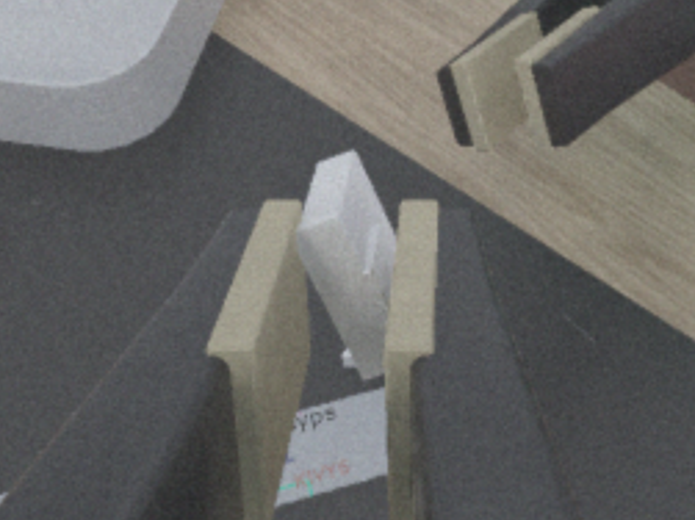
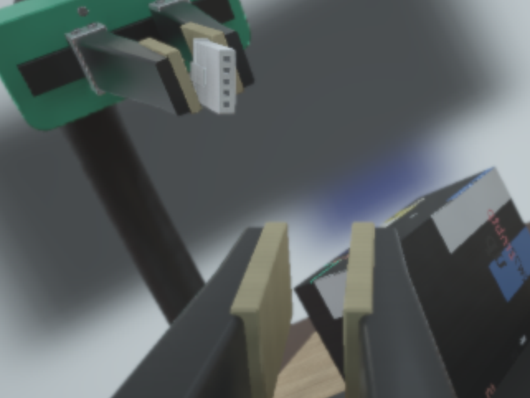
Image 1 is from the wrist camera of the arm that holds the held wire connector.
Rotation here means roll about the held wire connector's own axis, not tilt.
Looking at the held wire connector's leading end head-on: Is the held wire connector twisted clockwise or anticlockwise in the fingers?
clockwise
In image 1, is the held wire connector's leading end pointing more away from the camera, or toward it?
away
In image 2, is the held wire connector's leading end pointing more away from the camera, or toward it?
toward
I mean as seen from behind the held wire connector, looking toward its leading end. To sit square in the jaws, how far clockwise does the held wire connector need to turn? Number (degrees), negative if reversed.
+22
